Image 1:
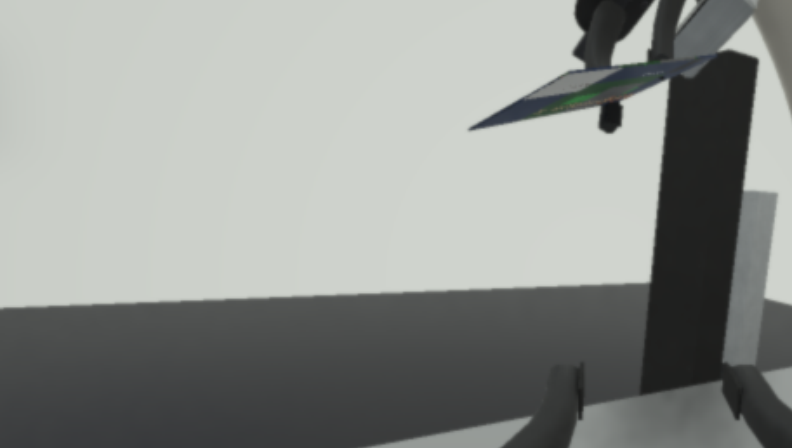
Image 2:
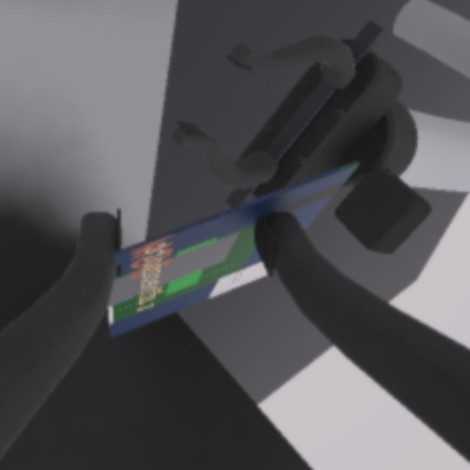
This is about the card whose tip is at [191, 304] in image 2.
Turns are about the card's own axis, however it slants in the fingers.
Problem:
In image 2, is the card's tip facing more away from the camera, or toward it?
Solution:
away
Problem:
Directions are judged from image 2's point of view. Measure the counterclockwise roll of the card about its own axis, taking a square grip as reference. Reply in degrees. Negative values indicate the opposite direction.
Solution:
+21
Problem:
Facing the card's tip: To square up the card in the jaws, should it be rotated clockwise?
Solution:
no
